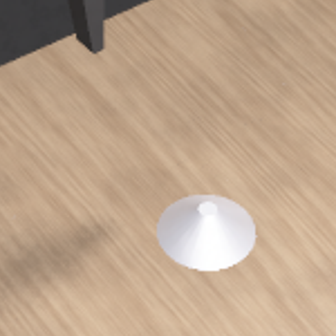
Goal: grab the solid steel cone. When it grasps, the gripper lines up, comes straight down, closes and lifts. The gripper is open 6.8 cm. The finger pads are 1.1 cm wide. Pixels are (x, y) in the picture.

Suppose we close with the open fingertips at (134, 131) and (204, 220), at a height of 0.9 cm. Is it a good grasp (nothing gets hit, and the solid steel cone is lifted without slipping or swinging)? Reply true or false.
false
